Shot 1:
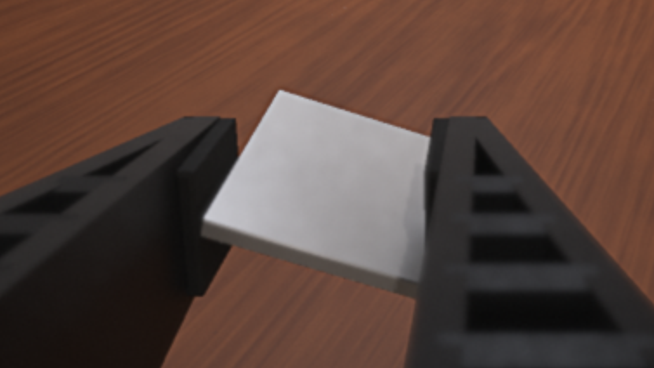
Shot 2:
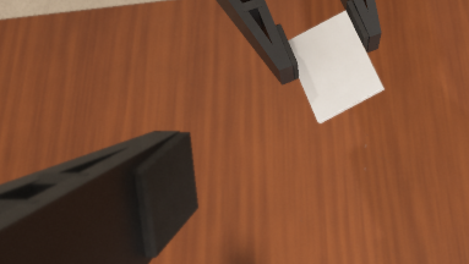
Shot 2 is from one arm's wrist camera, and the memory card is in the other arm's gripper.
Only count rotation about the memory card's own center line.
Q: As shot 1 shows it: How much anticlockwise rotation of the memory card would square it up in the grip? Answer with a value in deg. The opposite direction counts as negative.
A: +19
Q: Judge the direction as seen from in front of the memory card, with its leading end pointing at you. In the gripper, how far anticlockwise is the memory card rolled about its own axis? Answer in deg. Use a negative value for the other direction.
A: +19
